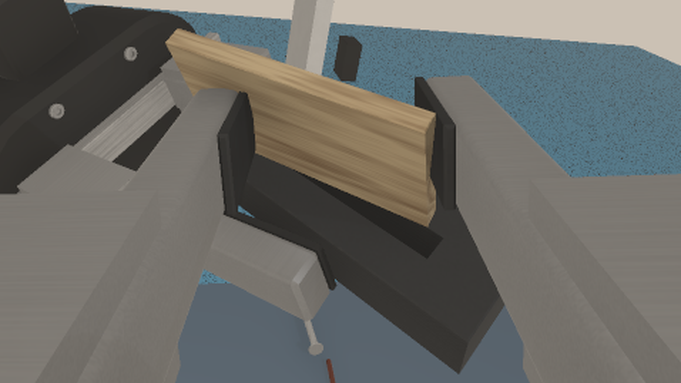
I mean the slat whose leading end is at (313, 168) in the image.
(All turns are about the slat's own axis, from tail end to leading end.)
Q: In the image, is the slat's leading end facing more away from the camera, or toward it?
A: away
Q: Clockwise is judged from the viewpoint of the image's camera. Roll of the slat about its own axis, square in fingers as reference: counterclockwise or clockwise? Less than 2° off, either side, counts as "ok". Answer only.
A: clockwise
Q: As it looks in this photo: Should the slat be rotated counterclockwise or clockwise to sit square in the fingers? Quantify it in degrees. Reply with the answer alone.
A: 30° counterclockwise
